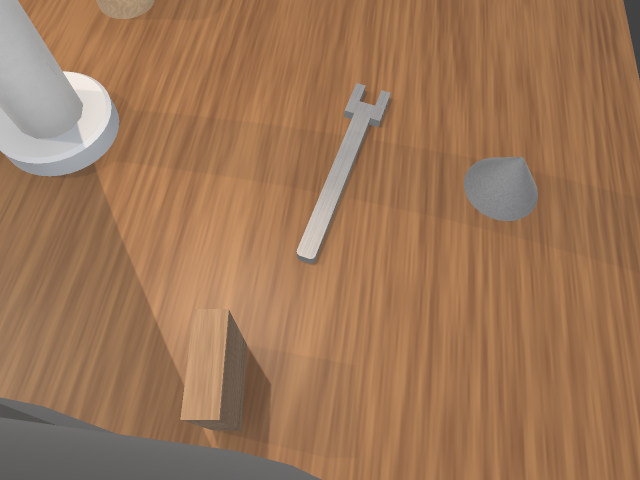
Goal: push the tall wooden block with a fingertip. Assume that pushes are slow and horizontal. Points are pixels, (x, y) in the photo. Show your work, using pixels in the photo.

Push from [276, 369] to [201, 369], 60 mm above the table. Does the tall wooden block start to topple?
Center of mass: [219, 375]
The push is 60 mm up, and the edge of the base is 9 mm past the center of mass.
Tipping takes table friction over about 0.1, and most tables have more.
Answer: Yes
